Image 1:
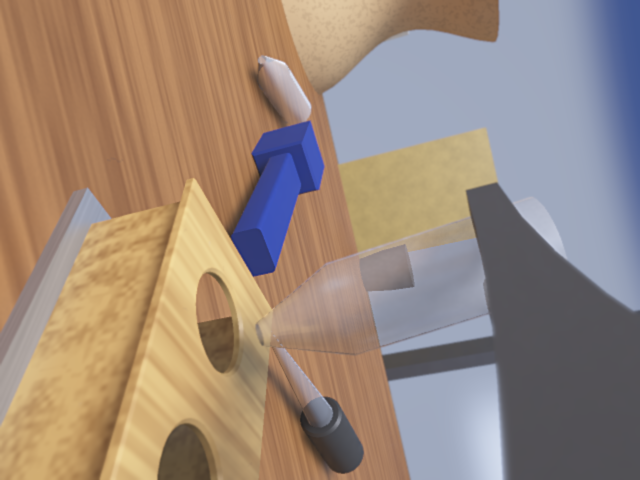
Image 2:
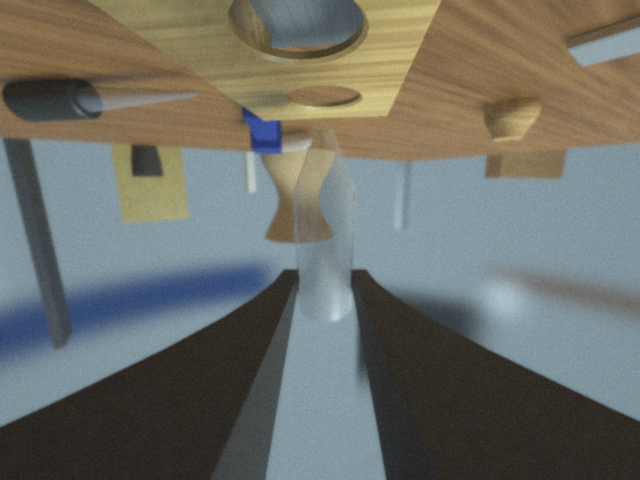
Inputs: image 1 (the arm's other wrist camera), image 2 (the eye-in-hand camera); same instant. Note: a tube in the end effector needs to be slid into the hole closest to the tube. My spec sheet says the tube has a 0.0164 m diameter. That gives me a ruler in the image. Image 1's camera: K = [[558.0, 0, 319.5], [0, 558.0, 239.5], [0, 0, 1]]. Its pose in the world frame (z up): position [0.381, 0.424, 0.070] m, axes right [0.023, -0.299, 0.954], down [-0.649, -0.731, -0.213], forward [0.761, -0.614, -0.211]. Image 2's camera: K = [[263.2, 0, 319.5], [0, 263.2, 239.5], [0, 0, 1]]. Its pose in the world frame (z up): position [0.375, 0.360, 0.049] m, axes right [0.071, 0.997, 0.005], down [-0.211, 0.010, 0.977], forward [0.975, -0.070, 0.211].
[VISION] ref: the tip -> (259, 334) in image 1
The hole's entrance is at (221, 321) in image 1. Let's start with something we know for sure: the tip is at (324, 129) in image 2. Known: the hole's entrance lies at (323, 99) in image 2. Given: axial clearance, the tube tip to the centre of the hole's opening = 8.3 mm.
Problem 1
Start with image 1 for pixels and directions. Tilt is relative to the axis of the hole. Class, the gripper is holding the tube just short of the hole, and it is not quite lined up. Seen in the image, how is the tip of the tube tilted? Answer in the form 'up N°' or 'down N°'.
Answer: down 6°

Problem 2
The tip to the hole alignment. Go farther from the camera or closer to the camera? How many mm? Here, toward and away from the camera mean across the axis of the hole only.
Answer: 4.2 mm farther

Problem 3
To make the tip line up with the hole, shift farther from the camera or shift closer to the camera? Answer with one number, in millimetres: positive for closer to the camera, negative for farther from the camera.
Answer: -4.2

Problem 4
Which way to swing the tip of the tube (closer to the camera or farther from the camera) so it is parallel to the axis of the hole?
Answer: farther

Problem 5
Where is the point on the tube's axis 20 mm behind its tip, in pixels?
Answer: (370, 299)

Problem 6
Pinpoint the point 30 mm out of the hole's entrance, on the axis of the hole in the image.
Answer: (381, 289)

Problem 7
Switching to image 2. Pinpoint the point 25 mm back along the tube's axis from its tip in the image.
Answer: (324, 227)

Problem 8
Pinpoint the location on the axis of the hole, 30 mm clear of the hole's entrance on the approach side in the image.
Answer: (323, 216)

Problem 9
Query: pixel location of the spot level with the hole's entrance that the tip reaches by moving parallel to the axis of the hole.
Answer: (324, 92)

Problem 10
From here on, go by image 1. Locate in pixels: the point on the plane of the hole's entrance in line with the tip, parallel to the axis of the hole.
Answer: (215, 343)

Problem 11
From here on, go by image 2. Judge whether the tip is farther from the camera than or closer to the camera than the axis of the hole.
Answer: closer
